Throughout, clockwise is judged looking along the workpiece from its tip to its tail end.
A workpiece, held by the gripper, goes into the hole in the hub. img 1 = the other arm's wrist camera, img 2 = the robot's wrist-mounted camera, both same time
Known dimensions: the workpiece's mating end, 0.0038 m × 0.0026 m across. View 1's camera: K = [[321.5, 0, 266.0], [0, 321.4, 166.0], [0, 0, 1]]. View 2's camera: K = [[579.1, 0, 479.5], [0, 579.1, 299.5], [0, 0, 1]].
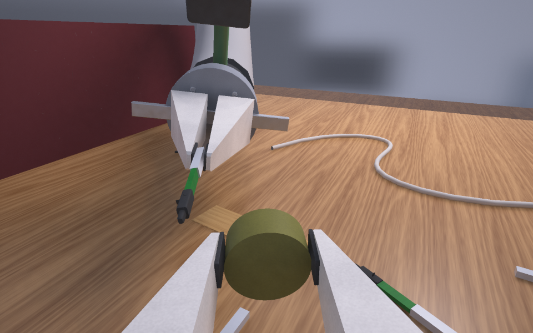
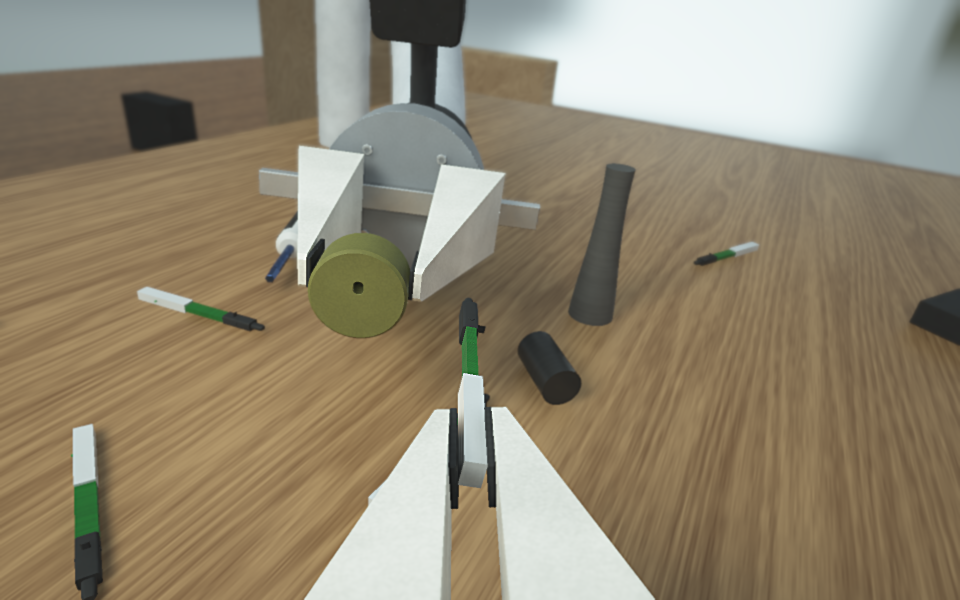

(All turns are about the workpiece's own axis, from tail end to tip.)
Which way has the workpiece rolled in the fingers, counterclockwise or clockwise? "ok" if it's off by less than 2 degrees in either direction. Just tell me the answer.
Counterclockwise
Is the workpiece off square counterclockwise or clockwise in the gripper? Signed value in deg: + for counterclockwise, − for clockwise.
14.2
